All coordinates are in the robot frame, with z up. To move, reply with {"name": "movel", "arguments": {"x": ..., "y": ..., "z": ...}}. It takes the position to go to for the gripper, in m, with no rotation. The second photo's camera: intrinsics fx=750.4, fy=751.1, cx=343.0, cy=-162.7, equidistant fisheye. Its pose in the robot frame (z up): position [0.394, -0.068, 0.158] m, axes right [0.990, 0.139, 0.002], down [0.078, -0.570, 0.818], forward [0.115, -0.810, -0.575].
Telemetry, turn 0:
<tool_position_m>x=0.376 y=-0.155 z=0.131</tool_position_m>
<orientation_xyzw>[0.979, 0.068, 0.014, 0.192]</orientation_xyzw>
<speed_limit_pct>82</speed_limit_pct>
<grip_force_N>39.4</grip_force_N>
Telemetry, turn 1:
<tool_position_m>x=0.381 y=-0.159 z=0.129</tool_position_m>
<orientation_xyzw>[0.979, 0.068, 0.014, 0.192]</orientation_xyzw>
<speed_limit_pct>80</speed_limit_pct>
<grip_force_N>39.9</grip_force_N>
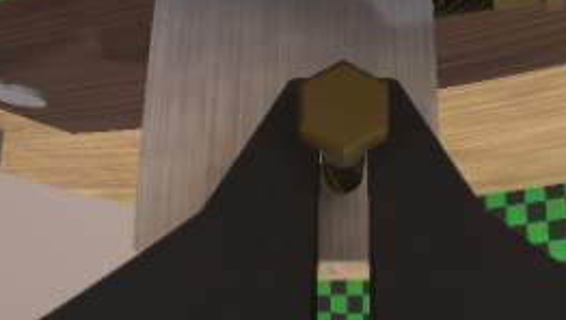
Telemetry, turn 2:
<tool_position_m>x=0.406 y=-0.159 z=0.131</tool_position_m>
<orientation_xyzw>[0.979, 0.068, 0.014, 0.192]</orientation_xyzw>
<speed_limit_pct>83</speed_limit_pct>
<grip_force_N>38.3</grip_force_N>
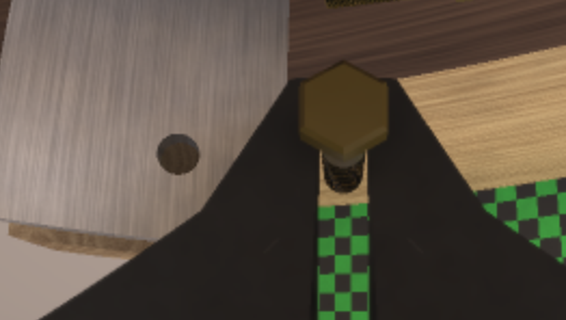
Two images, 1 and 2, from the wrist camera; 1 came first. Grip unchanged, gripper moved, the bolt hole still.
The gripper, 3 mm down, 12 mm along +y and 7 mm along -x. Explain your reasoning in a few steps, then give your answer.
Now at x=0.406 y=-0.159 z=0.131
Move by x=-0.007 y=0.012 z=-0.003
x: 0.406 - 0.007 = 0.399
y: -0.159 + 0.012 = -0.147
z: 0.131 - 0.003 = 0.128
Final answer: {"name": "movel", "arguments": {"x": 0.399, "y": -0.147, "z": 0.128}}
